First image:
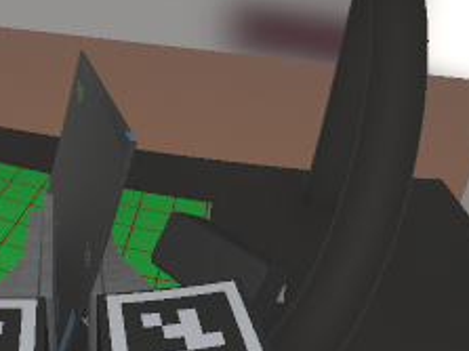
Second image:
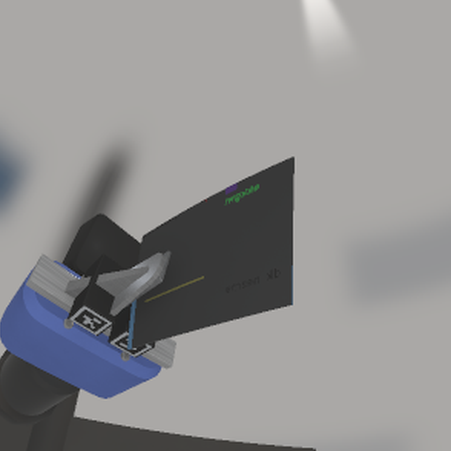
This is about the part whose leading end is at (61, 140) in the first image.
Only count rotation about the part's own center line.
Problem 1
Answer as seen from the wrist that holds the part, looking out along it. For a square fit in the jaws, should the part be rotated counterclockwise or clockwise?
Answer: Counterclockwise
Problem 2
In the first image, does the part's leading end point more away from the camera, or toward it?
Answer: Away
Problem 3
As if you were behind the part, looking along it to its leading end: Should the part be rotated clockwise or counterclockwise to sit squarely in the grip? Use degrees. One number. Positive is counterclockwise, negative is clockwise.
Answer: 16
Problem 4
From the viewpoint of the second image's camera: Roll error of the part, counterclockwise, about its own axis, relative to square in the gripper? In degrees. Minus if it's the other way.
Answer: 16
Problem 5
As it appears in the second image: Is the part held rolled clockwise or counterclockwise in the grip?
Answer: Counterclockwise
